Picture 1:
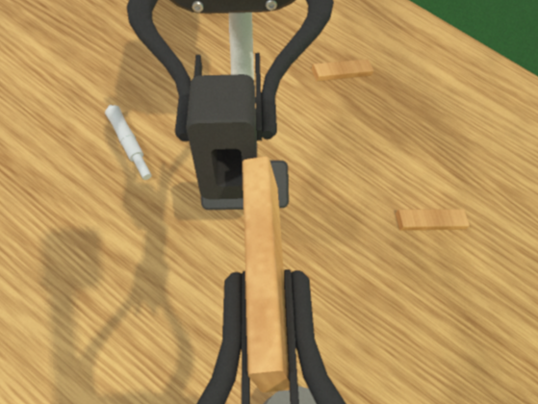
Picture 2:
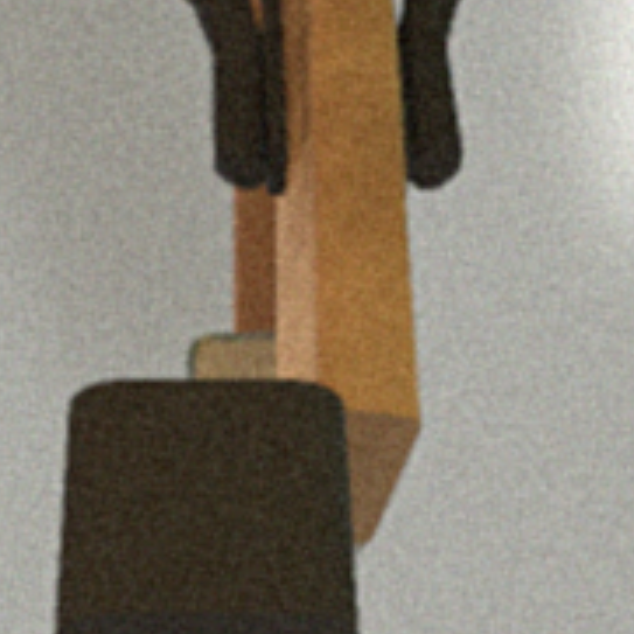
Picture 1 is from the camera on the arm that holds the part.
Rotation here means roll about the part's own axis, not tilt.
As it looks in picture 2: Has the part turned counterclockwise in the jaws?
no

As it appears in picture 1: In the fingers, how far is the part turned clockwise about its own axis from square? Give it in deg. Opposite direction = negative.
-10

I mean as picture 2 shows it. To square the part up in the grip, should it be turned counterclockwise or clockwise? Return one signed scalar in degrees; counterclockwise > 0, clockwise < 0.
10

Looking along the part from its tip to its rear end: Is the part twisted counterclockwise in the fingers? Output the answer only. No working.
no

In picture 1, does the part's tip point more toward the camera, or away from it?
away
